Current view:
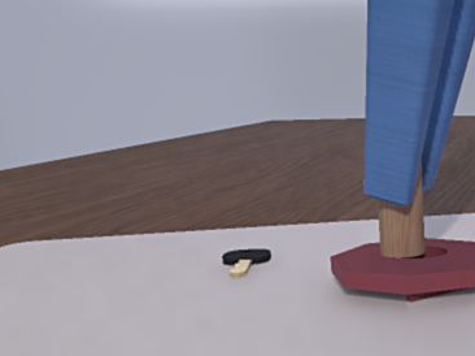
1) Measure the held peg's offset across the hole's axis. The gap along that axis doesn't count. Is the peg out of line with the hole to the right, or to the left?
left
